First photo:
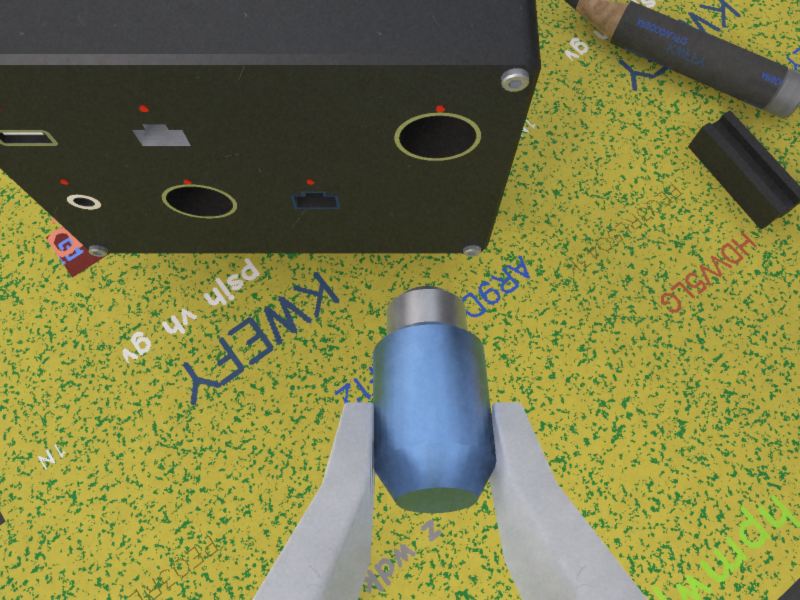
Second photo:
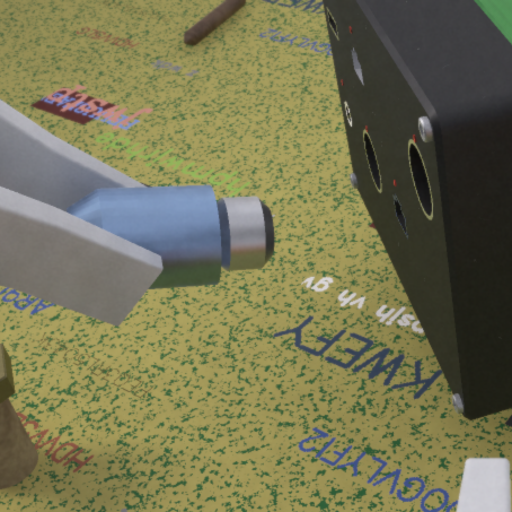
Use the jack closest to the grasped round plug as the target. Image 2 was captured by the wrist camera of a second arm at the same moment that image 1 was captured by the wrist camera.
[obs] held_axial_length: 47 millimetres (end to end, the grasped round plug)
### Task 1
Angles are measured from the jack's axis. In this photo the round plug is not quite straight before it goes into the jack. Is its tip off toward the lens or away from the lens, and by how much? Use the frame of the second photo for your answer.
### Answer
Away from the lens, 9.7°
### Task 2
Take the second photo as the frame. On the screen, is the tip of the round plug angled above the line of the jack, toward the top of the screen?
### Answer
No
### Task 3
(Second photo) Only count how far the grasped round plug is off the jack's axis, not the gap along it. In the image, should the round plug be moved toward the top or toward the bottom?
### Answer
Top
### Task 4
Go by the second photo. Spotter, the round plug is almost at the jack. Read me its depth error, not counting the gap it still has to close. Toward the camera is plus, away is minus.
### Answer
-6.4 mm
